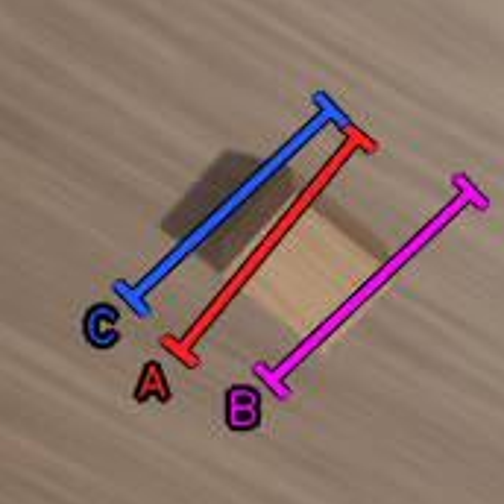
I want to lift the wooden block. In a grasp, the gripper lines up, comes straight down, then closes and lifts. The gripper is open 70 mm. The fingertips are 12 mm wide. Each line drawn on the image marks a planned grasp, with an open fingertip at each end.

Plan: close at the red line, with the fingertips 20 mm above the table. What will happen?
It's held firmly, and lifts cleanly.
